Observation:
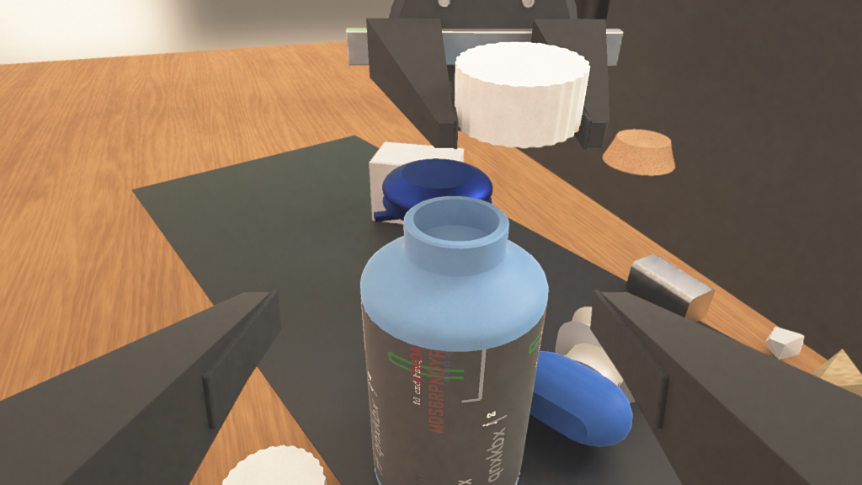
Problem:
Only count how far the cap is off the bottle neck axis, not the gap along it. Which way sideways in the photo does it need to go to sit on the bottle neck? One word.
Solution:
left

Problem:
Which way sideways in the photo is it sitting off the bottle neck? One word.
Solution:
right

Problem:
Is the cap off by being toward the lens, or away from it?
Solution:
Away from the lens, 16.8 mm.

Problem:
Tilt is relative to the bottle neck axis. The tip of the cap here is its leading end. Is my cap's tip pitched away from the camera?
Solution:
Yes.
